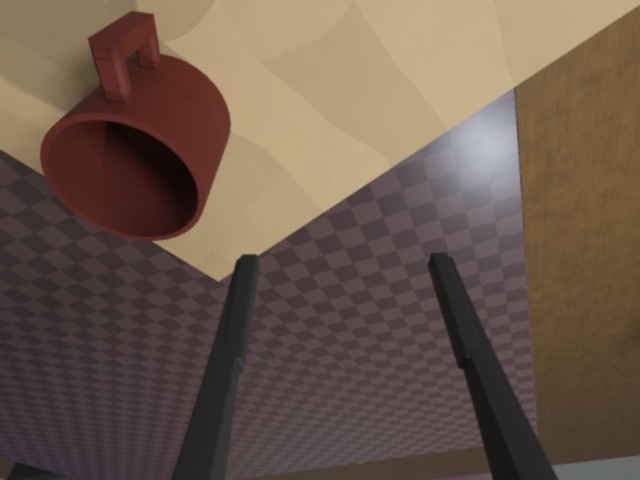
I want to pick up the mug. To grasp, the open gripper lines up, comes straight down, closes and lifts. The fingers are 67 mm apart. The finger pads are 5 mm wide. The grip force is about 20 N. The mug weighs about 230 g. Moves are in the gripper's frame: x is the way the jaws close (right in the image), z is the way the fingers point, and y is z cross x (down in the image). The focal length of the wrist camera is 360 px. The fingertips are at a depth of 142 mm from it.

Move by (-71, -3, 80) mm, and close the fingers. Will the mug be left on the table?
No.
